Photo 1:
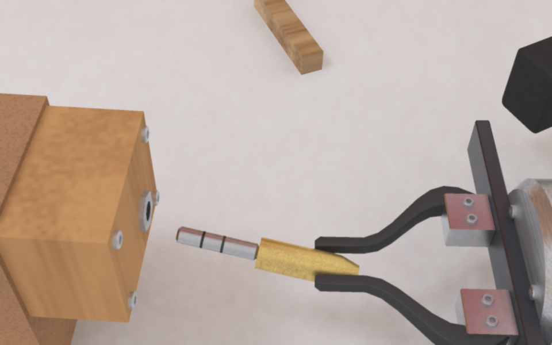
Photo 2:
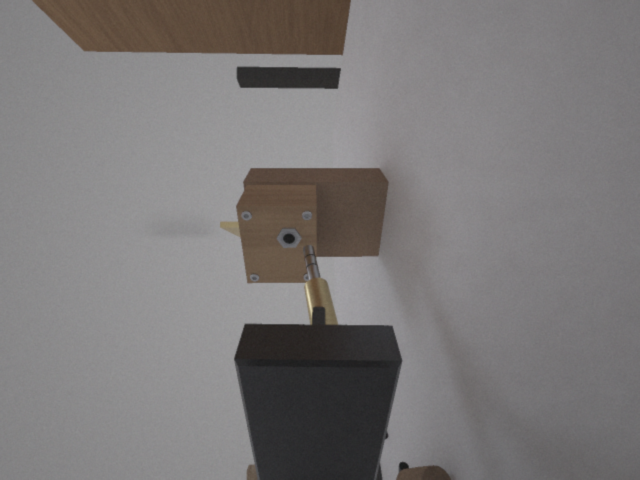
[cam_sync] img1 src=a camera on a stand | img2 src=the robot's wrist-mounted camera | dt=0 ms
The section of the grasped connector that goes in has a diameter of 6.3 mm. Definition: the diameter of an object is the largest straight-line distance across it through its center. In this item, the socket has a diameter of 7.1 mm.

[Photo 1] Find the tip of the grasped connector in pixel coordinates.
(177, 233)
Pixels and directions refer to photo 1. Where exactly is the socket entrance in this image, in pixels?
(148, 211)
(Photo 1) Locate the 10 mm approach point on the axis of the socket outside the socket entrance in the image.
(176, 212)
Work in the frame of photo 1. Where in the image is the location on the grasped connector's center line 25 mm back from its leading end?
(244, 249)
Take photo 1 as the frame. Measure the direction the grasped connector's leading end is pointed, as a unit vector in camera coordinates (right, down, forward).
[-0.97, -0.23, -0.01]
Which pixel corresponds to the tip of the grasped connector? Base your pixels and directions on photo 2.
(308, 248)
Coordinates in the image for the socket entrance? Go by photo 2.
(289, 238)
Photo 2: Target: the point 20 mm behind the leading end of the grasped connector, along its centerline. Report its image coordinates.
(313, 272)
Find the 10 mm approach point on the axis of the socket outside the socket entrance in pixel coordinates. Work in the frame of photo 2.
(287, 247)
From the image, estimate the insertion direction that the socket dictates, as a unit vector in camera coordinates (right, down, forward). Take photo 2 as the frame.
[-0.03, -0.51, 0.86]
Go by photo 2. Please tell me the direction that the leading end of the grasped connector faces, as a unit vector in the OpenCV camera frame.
[-0.16, -0.60, 0.79]
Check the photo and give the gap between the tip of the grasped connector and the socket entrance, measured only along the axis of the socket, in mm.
9.5 mm
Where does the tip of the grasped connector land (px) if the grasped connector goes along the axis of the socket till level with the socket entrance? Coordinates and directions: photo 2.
(308, 239)
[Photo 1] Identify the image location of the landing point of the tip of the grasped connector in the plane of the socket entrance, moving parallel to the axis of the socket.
(151, 232)
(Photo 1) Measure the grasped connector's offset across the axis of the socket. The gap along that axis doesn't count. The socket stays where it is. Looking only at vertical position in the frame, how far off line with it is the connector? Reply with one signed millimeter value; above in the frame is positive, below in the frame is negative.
-7.4 mm
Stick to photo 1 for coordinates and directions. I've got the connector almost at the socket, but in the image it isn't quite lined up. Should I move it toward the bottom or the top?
top
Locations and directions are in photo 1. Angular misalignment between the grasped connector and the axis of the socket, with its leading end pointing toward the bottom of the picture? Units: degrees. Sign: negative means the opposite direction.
-9
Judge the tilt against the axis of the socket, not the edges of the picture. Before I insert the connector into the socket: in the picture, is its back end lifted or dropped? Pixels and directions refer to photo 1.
Dropped
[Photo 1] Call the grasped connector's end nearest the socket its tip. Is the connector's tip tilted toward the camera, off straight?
Yes.
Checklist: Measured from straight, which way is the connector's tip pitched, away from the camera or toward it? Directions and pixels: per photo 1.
The tip is pitched 3° toward the camera.
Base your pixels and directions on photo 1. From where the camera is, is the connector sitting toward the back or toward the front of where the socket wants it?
back
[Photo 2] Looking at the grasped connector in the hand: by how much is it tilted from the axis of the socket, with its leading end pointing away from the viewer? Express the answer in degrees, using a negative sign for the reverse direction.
-5
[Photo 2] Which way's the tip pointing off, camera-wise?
Toward the camera.
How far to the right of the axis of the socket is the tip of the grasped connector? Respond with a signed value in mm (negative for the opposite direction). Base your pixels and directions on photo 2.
11.4
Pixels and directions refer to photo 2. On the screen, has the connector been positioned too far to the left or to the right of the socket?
It has been positioned too far to the right.
